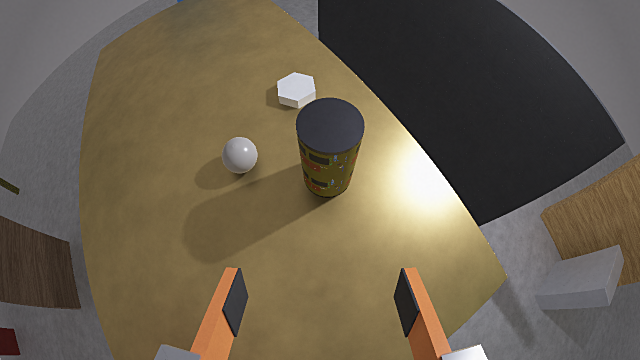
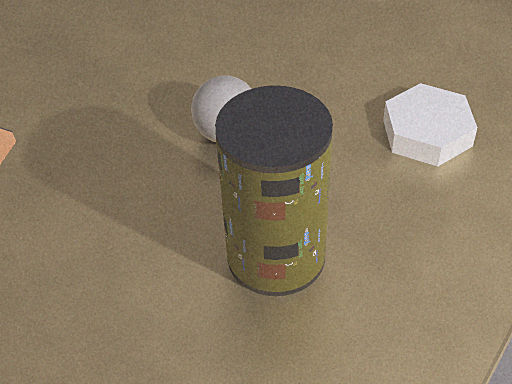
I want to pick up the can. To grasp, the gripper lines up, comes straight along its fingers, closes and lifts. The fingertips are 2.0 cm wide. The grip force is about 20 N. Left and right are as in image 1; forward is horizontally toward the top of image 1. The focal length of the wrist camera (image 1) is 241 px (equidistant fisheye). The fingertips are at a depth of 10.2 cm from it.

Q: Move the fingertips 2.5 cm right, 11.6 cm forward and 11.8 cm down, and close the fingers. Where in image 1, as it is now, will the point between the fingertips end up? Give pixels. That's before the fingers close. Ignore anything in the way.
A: [344, 168]

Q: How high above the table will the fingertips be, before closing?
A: 7.7 cm

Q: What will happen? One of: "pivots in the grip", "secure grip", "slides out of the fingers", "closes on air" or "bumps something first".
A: bumps something first

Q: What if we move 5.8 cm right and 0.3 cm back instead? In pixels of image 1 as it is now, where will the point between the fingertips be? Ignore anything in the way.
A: [439, 284]

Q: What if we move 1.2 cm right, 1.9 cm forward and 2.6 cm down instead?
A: [342, 251]

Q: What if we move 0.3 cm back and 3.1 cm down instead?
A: [320, 289]

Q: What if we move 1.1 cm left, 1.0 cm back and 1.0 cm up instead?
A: [293, 309]

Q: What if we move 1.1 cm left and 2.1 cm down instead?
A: [299, 284]

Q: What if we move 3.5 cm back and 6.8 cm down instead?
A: [320, 328]

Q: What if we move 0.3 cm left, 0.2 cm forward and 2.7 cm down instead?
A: [316, 280]

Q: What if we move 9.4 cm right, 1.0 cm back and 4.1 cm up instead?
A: [550, 280]
